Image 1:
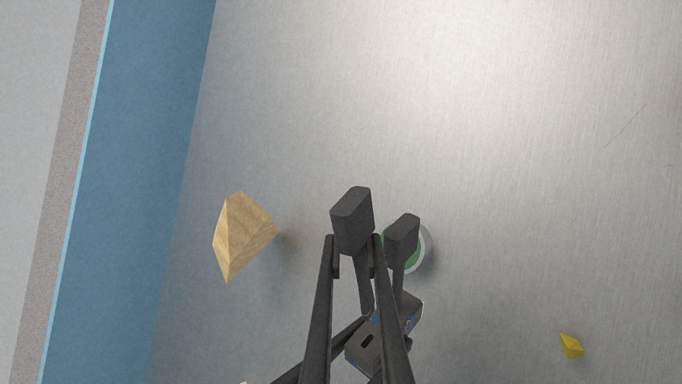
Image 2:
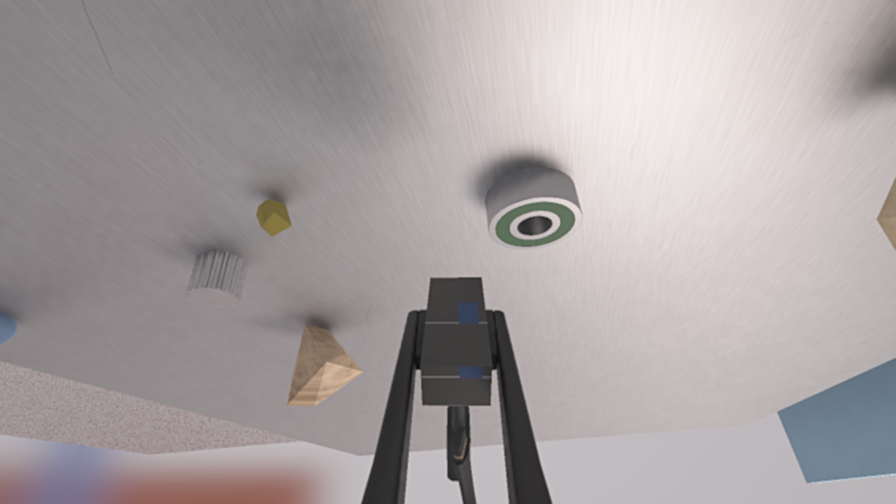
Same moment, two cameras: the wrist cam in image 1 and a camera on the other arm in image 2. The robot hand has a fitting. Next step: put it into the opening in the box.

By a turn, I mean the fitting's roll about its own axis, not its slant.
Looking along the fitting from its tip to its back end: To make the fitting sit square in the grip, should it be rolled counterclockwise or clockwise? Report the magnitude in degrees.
Clockwise, 29°
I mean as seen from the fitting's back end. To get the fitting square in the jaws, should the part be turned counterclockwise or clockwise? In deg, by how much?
Counterclockwise, 29°
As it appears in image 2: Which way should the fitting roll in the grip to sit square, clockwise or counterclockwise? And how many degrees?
Clockwise, 29°
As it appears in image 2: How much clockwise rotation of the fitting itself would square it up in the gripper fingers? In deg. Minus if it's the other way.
29
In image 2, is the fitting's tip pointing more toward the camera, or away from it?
Toward
